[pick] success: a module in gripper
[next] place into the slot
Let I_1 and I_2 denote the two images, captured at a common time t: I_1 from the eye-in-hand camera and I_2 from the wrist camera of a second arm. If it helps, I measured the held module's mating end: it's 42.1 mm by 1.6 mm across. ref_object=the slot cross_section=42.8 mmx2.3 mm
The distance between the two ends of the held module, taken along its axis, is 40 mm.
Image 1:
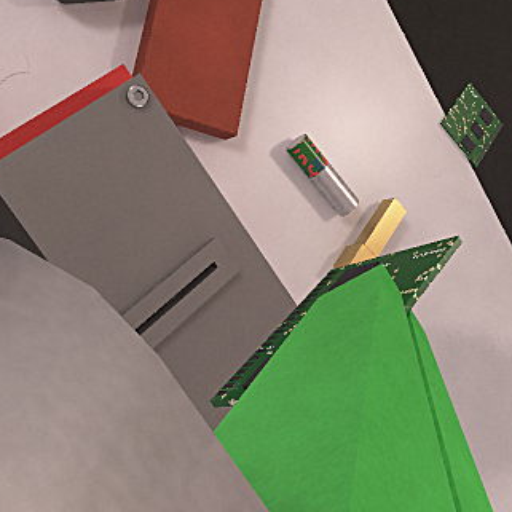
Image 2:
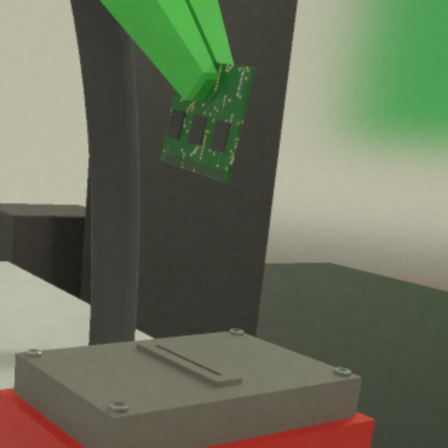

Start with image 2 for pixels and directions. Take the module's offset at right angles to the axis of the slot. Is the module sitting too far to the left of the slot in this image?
Yes
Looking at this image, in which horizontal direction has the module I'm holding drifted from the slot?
To the left.
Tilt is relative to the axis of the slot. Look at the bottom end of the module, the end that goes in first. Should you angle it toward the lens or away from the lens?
toward
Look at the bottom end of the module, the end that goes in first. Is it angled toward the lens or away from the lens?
away
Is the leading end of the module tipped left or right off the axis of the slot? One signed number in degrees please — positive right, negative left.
-7
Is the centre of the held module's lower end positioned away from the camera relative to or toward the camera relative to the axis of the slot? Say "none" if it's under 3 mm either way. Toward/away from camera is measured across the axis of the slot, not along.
Away
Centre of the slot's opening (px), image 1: [163, 310]
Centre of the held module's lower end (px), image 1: [277, 332]
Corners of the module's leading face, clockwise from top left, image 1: [330, 270], [334, 275], [214, 406], [209, 400]
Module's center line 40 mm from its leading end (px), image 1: [407, 307]
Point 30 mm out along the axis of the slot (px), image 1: [209, 310]
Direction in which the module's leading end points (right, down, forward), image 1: [-0.65, 0.29, 0.71]
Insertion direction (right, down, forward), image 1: [-0.59, 0.18, 0.78]
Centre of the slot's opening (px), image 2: [186, 359]
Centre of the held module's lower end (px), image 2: [192, 171]
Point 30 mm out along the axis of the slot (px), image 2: [193, 286]
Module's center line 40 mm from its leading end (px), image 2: [216, 62]
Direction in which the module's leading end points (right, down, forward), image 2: [-0.17, 0.93, 0.33]
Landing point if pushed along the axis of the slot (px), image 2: [174, 354]
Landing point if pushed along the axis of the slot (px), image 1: [143, 328]
